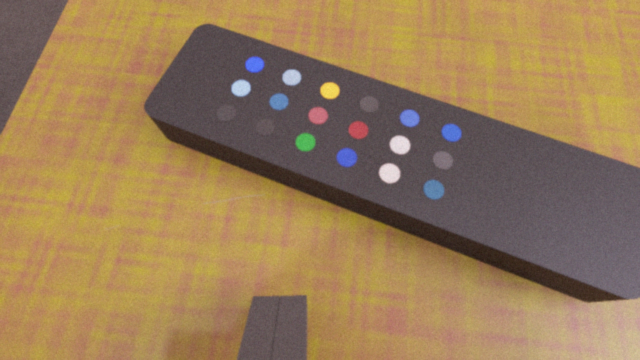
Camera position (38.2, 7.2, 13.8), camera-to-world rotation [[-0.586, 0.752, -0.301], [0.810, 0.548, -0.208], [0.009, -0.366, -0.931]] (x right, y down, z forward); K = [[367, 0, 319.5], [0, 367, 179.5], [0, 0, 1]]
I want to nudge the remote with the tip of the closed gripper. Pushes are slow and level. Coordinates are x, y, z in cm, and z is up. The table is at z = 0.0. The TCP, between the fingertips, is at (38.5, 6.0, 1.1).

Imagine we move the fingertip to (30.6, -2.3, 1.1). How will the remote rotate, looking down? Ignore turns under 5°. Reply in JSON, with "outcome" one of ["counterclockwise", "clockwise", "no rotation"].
{"outcome": "clockwise"}

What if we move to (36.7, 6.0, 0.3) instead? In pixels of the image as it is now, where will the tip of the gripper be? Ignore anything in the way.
(313, 265)
